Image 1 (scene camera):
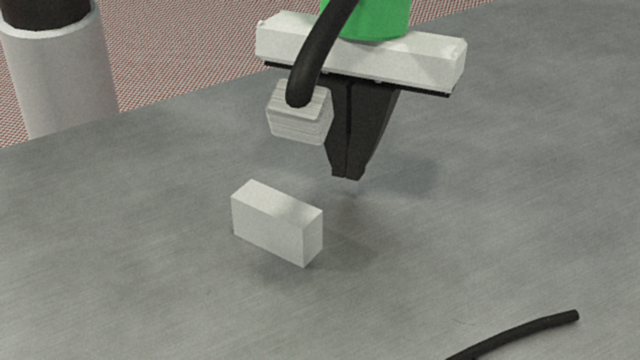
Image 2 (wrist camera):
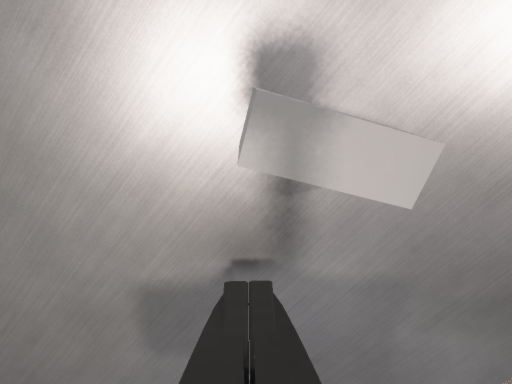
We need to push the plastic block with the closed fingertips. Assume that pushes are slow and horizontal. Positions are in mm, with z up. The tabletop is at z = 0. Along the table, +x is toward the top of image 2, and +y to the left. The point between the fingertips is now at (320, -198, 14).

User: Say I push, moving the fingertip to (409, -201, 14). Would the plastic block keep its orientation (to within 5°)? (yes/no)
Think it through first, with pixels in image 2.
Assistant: The push goes from (248, 292) to (257, 59).
In image 2, it goes mostly up.
The center of mass is at (326, 143).
The push's line passes left of the center of mass.
Pushing up, left of the center of mass, turns it clockwise.
Answer: no
